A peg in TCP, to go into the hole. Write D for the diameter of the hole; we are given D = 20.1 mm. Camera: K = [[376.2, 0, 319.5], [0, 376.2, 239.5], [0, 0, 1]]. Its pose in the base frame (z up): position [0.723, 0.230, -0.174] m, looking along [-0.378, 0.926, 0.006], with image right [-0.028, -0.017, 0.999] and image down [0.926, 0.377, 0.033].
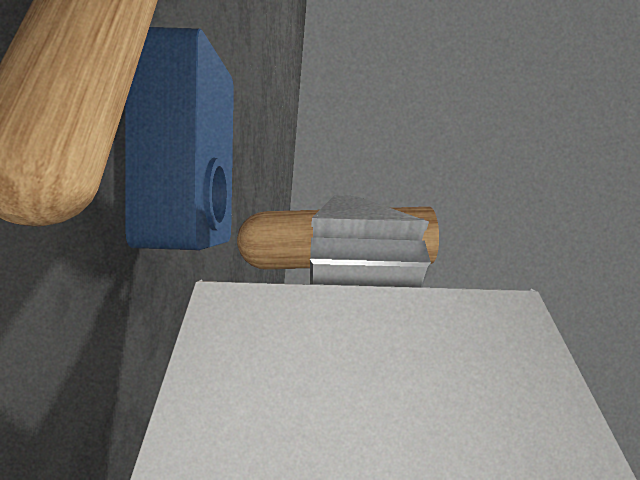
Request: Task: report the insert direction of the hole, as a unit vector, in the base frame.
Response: [0.00, 0.00, -1.00]
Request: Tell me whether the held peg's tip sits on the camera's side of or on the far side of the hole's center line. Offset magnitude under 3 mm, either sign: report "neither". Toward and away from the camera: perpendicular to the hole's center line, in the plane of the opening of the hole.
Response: camera's side
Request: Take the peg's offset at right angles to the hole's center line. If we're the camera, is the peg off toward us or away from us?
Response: toward us
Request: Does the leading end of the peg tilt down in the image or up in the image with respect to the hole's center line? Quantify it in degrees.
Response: down, 4 degrees
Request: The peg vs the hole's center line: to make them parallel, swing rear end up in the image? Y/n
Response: no
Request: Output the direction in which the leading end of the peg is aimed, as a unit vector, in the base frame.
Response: [0.07, 0.00, -1.00]
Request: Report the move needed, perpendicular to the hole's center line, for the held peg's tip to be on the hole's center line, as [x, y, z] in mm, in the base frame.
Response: [-18.3, 1.6, 0.0]
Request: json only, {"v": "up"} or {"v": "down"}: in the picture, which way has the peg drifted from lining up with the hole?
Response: {"v": "down"}
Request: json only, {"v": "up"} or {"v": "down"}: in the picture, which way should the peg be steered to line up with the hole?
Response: {"v": "up"}
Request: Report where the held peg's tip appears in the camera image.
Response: [238, 241]
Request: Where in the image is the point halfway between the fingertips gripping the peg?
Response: [341, 232]
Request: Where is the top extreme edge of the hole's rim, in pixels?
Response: [220, 166]
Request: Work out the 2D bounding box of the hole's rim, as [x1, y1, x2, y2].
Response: [211, 166, 226, 222]
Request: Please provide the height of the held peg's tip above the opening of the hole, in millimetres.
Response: 8.7 mm
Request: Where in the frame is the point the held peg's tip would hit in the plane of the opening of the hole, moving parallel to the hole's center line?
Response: [211, 240]
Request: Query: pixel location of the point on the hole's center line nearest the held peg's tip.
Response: [244, 195]
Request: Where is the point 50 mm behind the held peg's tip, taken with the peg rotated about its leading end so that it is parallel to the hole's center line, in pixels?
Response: [387, 246]
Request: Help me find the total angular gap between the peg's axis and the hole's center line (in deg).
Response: 4 degrees
